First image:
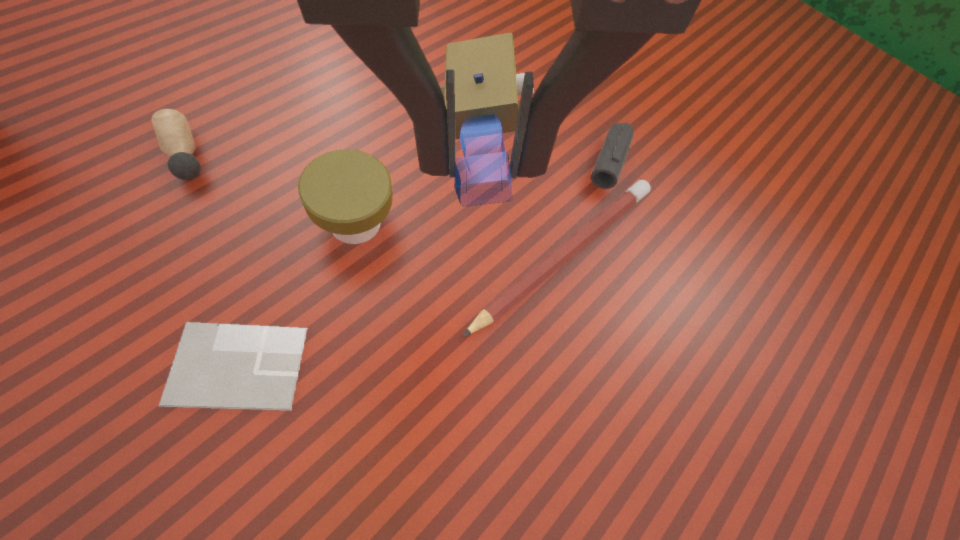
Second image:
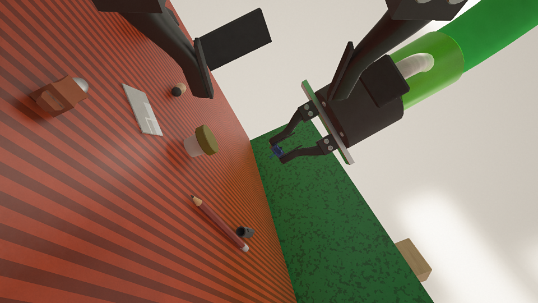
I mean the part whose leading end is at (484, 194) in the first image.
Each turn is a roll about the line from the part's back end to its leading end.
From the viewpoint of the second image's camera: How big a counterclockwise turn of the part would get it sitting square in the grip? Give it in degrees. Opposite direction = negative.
-12

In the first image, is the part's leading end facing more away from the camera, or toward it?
toward

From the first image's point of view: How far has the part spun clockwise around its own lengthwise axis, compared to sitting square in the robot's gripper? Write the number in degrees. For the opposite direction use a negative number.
-12
